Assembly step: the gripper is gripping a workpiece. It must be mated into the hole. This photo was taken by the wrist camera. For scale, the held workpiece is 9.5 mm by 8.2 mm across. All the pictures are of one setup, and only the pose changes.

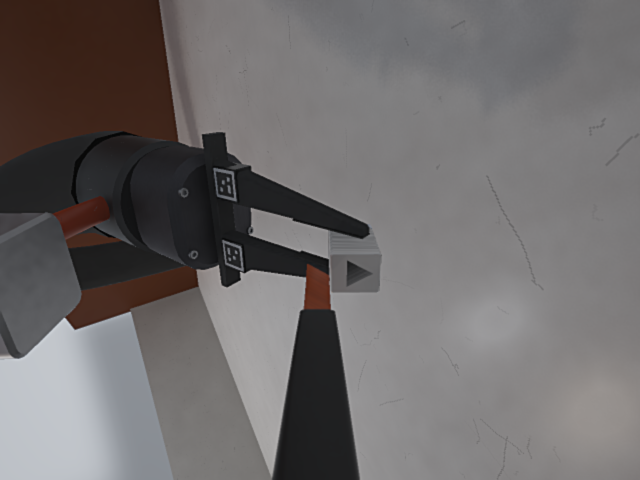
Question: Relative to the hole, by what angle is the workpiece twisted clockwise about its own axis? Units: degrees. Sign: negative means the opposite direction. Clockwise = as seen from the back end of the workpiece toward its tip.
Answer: 1
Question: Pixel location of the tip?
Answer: [314, 274]

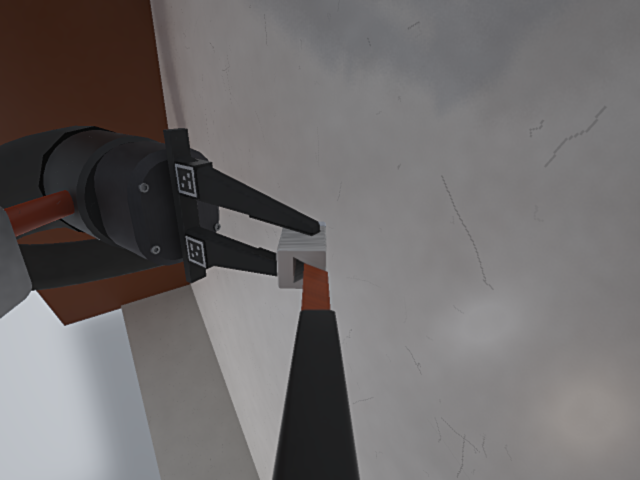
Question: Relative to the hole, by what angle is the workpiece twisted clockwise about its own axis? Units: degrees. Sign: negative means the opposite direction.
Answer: -8
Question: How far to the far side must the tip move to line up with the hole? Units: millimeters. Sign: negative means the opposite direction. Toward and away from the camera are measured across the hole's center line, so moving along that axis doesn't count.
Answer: -0.1
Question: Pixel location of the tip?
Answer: [313, 273]

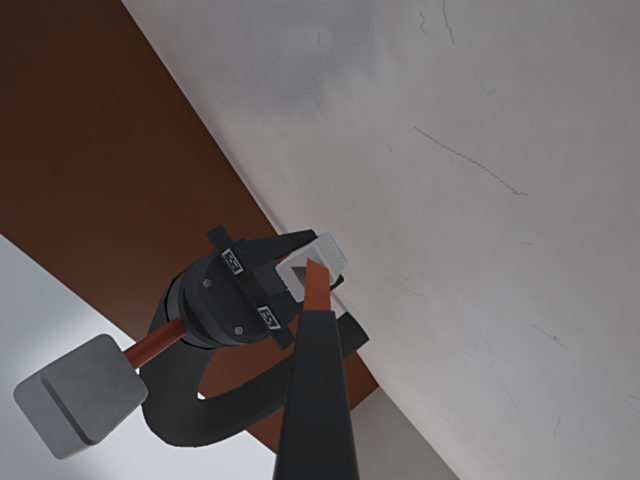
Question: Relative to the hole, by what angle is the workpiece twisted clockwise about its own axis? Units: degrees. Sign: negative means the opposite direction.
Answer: 35
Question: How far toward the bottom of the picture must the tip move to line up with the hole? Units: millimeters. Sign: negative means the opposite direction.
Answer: 3.9
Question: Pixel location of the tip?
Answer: [314, 268]

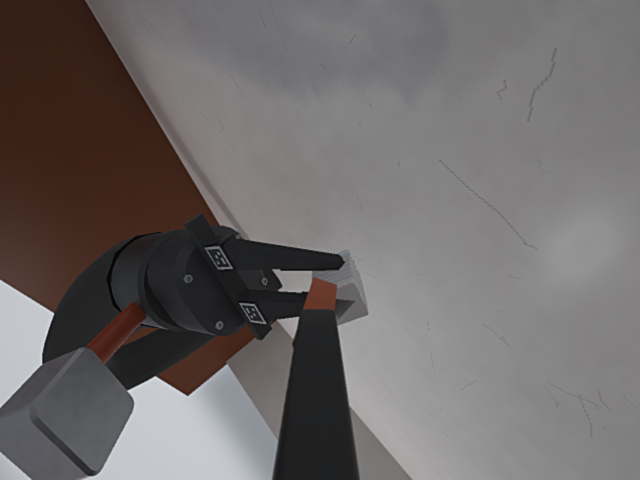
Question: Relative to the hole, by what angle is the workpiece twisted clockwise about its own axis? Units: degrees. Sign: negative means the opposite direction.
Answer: 11
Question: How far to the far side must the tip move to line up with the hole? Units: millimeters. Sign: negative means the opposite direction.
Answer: 11.0
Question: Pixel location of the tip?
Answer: [323, 287]

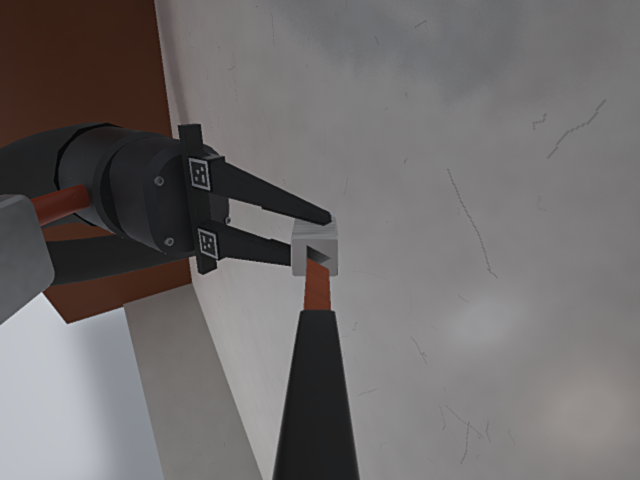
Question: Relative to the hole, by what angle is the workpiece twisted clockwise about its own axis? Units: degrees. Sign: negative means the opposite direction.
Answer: 0
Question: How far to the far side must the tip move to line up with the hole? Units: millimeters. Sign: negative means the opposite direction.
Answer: 0.0
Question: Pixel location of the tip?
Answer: [314, 268]
